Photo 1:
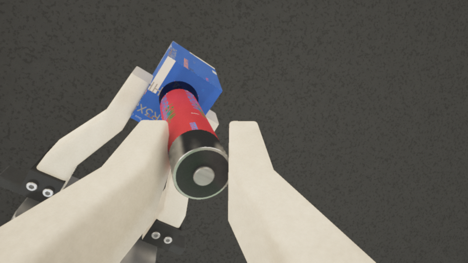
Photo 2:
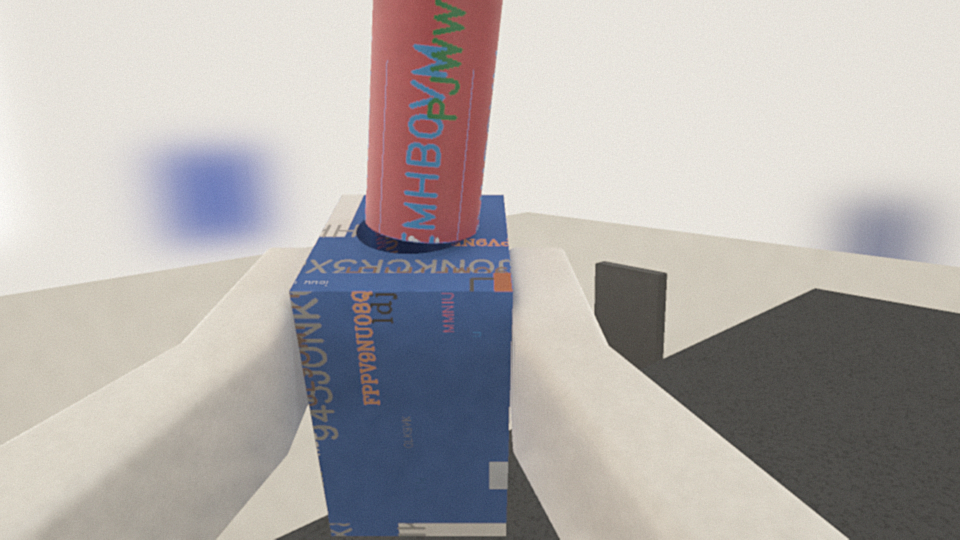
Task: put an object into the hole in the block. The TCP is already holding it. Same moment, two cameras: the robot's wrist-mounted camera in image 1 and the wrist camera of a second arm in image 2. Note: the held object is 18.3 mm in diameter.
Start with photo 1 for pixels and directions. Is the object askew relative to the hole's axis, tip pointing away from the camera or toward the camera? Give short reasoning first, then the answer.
Tip at (179, 106)
50 mm back along its center line: (195, 152)
If it were straight, that would be at (174, 156)
The difference has a component of 5.1 px toward the camera
At about 2.55 px/mm, that's 5.1 / 2.55 = 2.0 mm
Its tail end leans asin(2.0 / 50) = 2° that way, so its tip points away from the camera
Answer: away
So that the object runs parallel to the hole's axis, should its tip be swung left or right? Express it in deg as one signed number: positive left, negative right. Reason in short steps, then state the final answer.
Tip at (179, 106)
50 mm back along its center line: (195, 152)
If it were straight, that would be at (174, 156)
The difference has a component of 20.2 px right
At about 2.95 px/mm, that's 20.2 / 2.95 = 6.8 mm
Its tail end leans asin(6.8 / 50) = 8° that way, so its tip points left
Answer: -8
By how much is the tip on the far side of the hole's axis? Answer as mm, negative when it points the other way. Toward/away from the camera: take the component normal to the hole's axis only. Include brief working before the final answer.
Photo 1: tip at (179, 106), hole at (178, 100)
Photo 2: tip at (422, 224), hole at (414, 228)
Let g be the gap along the axis, d the offset away from photo 1's camera, and s the offset to the right in photo 1
s ≈ 0.4 mm
In photo 1 it looks 3.3 mm out along the axis: 0.32 g + 0.95 d = 3.3
In photo 2 it looks 0.5 mm out along the axis: 0.91 g - 0.39 d + 0.14 s = 0.5
Solving: g = 1.7 mm, d = 2.9 mm
Answer: 2.9
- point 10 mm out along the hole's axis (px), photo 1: (178, 106)
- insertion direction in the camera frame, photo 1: [-0.14, -0.42, 0.90]
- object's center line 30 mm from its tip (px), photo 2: (436, 27)
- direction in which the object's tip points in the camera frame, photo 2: [-0.11, 0.92, 0.39]
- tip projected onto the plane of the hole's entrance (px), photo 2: (422, 234)
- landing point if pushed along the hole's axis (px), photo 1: (179, 105)
